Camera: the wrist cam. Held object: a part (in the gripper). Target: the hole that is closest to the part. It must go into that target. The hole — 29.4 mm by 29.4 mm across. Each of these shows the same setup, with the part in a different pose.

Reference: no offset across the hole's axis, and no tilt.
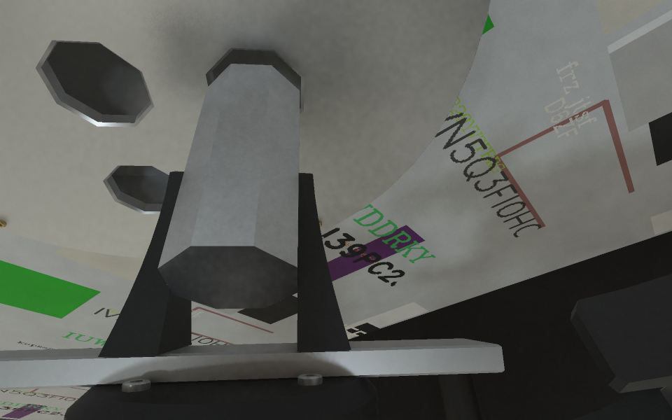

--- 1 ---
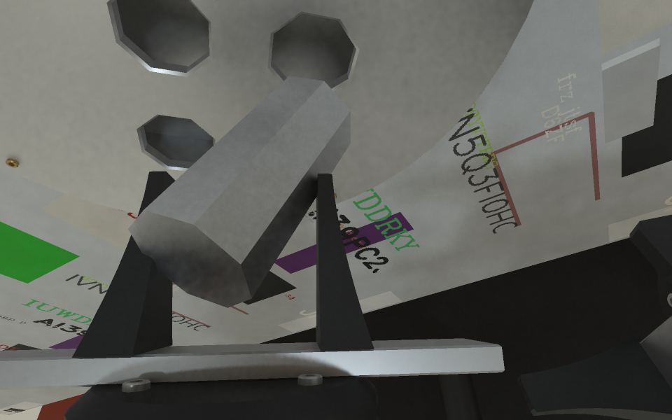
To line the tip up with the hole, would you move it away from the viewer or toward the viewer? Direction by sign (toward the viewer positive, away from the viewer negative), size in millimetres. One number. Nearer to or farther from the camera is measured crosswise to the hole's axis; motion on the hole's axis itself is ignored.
6.4
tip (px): (310,120)
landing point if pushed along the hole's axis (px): (309,75)
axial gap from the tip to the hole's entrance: 26.6 mm

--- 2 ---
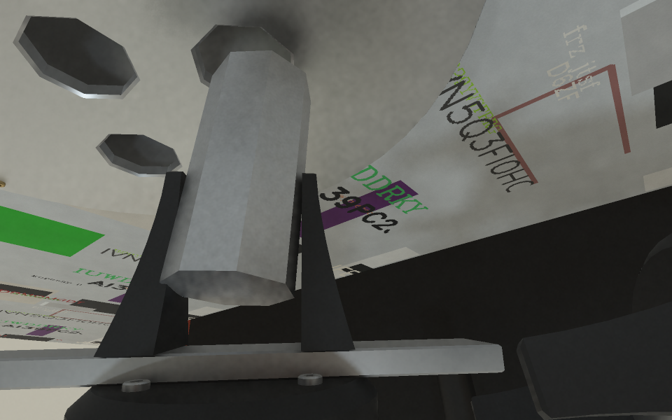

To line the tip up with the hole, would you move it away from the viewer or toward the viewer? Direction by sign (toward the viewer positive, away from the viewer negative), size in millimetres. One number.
-2.0
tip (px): (263,89)
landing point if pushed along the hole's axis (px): (264,67)
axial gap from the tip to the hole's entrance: 9.8 mm

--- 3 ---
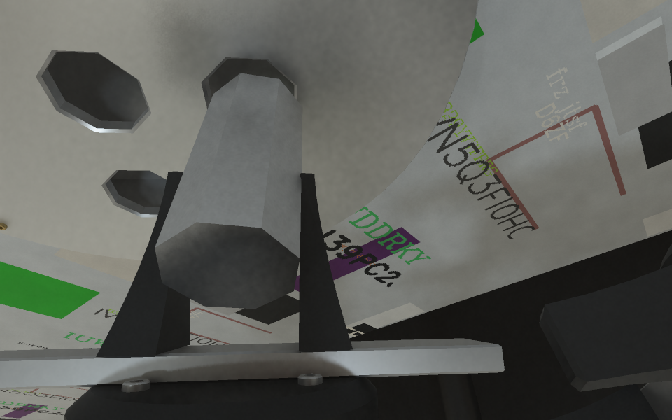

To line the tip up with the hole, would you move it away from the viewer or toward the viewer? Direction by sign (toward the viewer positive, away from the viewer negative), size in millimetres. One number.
0.1
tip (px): (258,116)
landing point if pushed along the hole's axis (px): (259,102)
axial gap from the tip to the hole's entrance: 7.8 mm

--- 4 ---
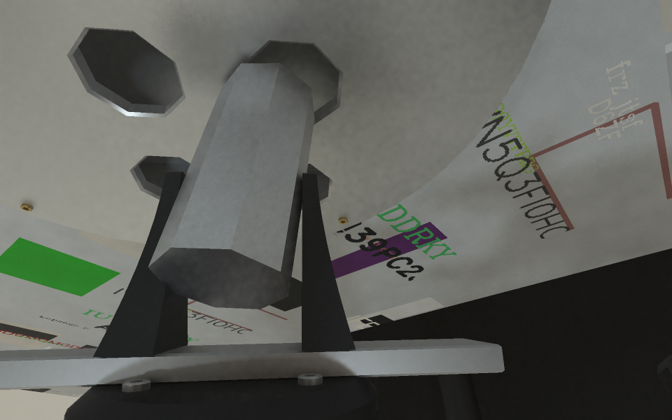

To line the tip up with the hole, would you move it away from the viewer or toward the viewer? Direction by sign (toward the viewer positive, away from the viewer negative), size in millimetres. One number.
5.5
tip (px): (269,103)
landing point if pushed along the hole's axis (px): (270,97)
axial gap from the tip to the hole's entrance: 2.9 mm

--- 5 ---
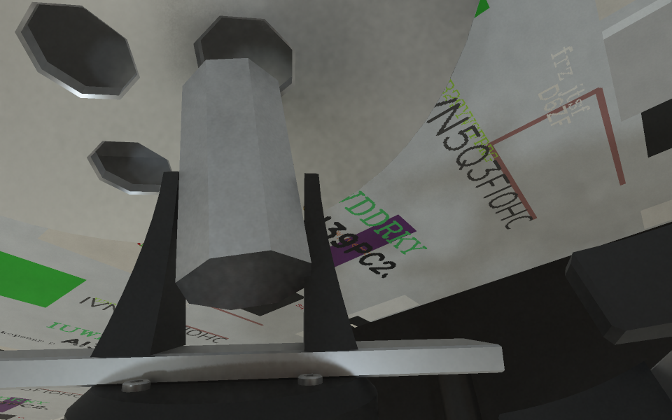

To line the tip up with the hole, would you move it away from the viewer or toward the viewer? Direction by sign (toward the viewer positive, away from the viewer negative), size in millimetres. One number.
5.8
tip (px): (234,98)
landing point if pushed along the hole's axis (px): (237,79)
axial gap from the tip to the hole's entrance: 10.9 mm

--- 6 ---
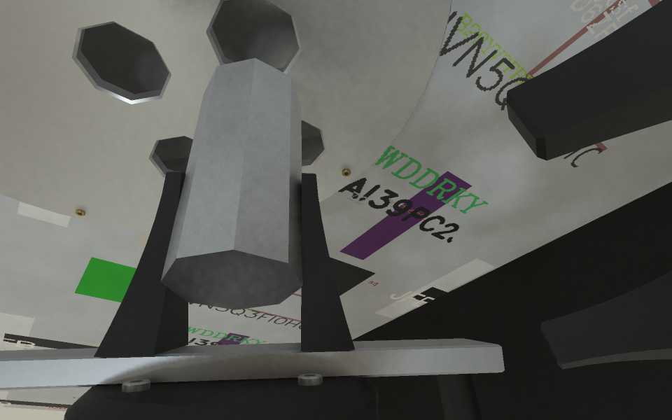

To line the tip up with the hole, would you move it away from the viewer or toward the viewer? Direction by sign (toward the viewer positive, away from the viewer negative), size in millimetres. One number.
4.5
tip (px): (253,100)
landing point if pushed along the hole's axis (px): (259,54)
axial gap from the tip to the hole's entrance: 28.4 mm

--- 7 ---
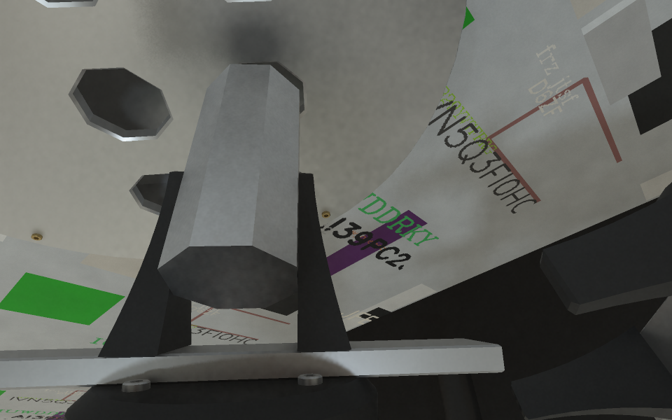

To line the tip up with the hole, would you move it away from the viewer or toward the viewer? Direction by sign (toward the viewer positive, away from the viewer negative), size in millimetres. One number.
-9.9
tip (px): (255,104)
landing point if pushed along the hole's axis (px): (256,76)
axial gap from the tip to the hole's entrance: 16.5 mm
